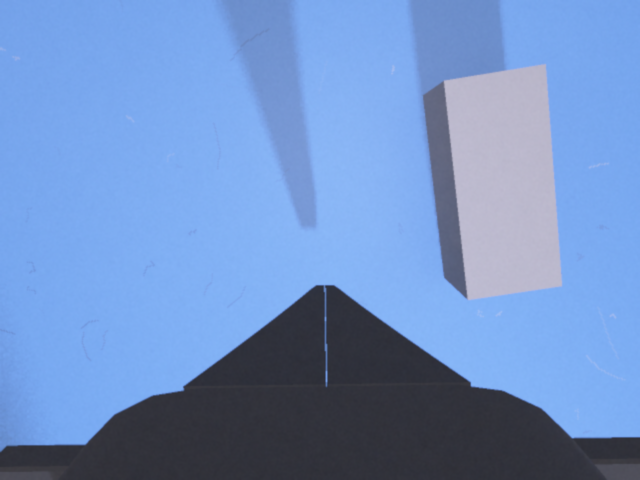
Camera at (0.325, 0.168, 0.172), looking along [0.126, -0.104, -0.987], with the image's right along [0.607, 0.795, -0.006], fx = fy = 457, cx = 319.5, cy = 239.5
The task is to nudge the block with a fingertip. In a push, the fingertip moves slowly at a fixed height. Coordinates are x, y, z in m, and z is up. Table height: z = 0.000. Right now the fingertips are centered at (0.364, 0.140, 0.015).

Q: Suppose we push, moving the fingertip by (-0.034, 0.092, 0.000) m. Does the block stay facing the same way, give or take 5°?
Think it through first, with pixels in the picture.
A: The push goes from (325, 299) to (485, 54).
In the picture, it goes mostly up.
The center of mass is at (488, 184).
The push's line passes left of the center of mass.
Pushing up, left of the center of mass, turns it clockwise.
Answer: No
